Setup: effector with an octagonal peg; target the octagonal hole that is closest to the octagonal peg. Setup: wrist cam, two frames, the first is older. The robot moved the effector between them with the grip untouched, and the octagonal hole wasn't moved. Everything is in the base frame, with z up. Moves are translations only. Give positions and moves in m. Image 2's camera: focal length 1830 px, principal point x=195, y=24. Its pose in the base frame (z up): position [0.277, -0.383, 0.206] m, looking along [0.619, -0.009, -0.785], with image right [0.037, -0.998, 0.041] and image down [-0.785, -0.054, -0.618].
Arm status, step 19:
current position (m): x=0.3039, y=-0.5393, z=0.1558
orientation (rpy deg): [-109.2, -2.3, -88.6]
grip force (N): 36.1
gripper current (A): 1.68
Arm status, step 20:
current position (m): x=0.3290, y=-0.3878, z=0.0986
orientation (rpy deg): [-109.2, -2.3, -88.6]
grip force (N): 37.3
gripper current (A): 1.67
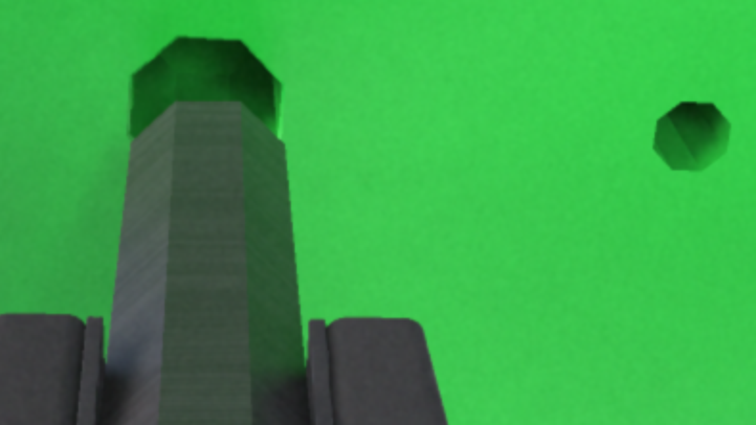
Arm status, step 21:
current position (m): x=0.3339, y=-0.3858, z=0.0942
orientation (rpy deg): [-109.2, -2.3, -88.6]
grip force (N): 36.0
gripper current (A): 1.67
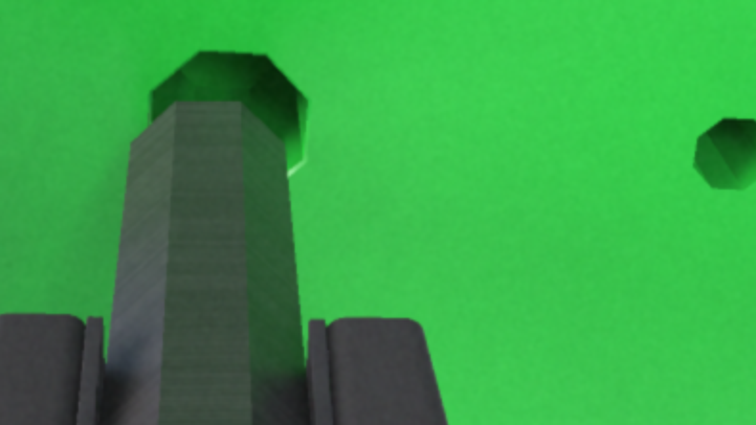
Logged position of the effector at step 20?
x=0.3290, y=-0.3878, z=0.0986
